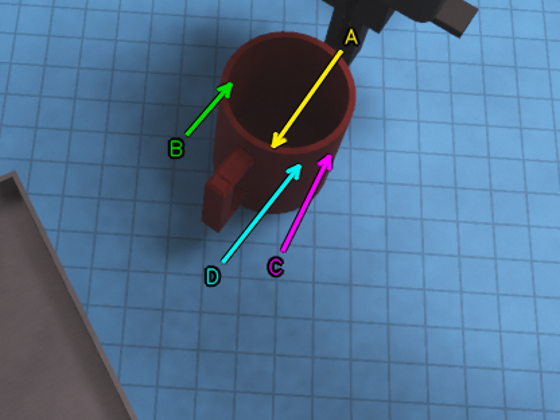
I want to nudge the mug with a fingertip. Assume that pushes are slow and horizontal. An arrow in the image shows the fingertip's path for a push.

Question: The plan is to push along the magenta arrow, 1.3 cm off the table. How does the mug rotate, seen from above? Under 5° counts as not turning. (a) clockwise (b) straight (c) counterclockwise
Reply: c
